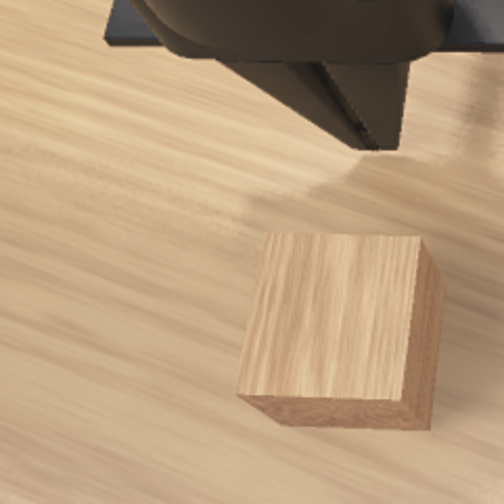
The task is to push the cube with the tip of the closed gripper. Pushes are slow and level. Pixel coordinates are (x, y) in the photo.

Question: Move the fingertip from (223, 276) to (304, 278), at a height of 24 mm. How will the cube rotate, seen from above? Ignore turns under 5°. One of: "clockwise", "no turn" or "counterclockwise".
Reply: clockwise
